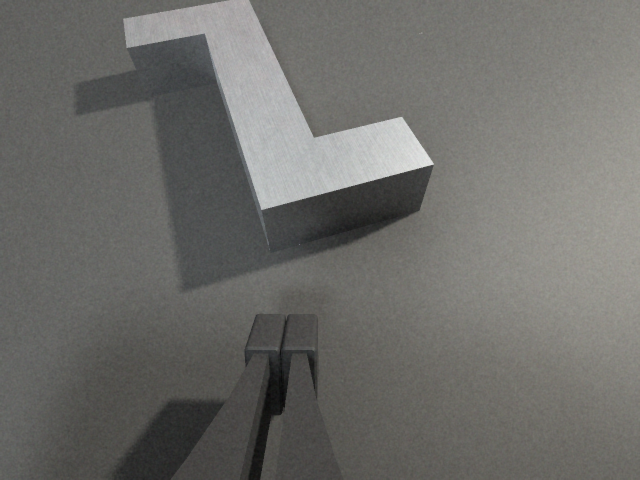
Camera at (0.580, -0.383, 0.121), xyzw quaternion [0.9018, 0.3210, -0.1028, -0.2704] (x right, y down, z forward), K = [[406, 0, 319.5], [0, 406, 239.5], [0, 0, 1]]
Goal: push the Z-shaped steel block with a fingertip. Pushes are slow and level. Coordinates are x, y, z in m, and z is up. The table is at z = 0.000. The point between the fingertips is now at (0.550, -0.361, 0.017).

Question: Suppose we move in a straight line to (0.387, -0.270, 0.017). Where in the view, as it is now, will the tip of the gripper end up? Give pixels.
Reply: (167, 7)

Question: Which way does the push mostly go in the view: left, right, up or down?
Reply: up

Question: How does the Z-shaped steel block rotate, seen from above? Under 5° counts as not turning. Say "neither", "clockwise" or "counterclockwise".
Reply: clockwise
